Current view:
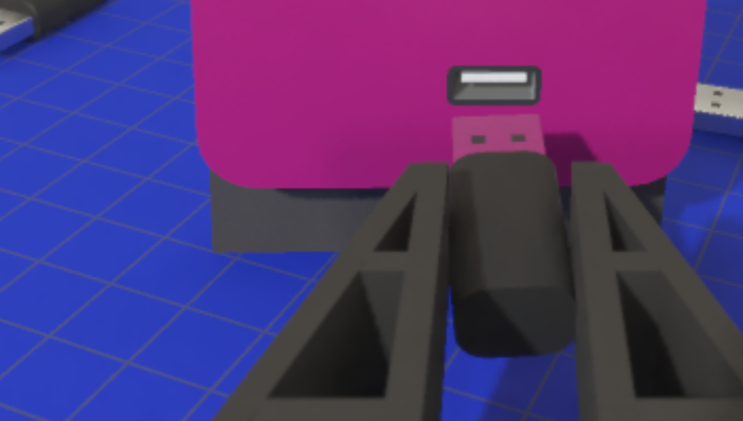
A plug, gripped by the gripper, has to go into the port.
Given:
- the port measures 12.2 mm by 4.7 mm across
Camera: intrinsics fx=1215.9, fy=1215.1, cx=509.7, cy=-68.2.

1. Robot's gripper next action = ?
Swing the plug's tail end 2° right and 6° towards the camera, pivoting on its tip. Twist it 3° clockwise, as seen from its tail end. Shift the plug 0.8 mm right and 0.7 mm away from the camera. Then slide it straight in.

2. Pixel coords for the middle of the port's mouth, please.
(494, 85)

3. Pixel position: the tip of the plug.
(495, 128)

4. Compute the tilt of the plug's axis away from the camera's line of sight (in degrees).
35°

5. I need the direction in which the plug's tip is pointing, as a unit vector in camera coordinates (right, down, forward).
[-0.07, -0.43, 0.90]

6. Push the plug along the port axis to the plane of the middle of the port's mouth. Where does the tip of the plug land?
(488, 82)

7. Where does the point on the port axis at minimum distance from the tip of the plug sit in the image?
(502, 131)
